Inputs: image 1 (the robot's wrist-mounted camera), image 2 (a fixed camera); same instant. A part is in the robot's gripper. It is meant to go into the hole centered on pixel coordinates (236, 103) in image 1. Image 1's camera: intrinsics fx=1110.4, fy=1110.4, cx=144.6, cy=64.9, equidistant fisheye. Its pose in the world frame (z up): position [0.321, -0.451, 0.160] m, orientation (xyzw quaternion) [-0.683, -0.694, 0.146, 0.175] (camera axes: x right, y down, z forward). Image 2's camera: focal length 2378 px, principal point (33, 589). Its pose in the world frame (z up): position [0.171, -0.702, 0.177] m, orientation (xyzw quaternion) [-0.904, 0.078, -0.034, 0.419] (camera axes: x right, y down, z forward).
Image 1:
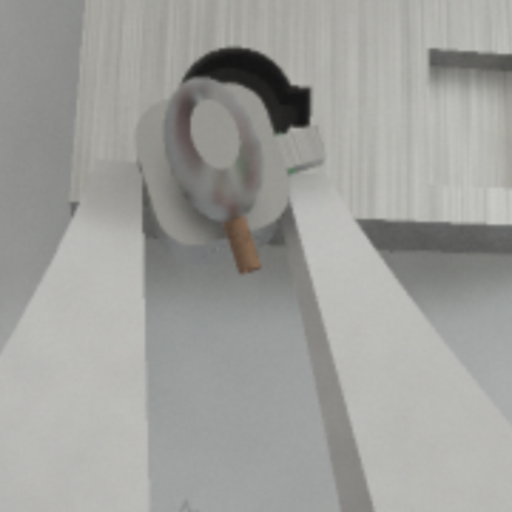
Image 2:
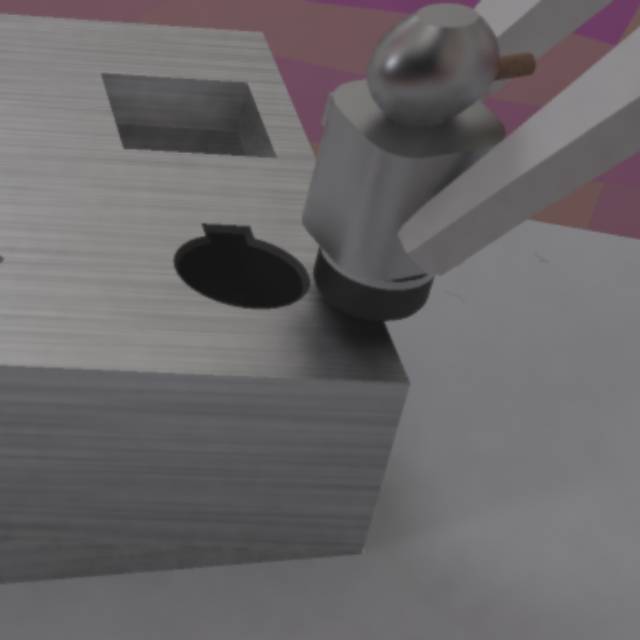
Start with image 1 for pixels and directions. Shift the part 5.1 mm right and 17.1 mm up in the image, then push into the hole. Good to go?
No. Tilt the part's tail end 4° right, pivoting on its tip. Roll it 20° clockwise, as seen from its tail end. Then make that move, and guide it straight in.
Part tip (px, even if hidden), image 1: (207, 204)
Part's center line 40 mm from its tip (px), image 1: (214, 139)
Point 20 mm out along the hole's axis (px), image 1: (252, 64)
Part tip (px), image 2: (369, 287)
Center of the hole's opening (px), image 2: (241, 270)
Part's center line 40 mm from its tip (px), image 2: (442, 34)
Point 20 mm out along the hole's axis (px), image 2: (270, 144)
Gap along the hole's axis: 1.0 mm
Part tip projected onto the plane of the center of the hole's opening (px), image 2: (367, 292)
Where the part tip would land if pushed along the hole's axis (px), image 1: (207, 206)
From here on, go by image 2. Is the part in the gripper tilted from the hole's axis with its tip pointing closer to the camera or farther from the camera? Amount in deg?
Farther, 4°
